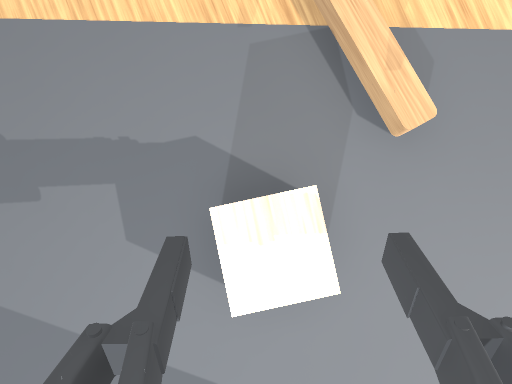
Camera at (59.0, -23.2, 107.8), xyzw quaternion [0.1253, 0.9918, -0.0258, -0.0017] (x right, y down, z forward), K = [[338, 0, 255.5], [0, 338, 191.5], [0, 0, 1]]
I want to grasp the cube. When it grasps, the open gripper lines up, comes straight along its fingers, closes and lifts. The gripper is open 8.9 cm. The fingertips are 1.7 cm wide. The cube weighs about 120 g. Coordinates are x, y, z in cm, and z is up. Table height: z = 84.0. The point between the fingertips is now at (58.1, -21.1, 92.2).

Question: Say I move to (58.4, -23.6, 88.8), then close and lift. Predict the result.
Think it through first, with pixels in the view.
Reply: Open fingertips: (187, 201) and (346, 199)
Their height above the table: 4.8 cm
Way in: clear.
The fingers overlap it by 1.9 cm from their tips.
Width at the pads: 6.1 cm
Once gripped, the pads press on it about 5° from head-on.
Weight: about 120 g
Center of mass: (272, 244)
The pads can hold that.
Answer: It's held firmly, and lifts cleanly.
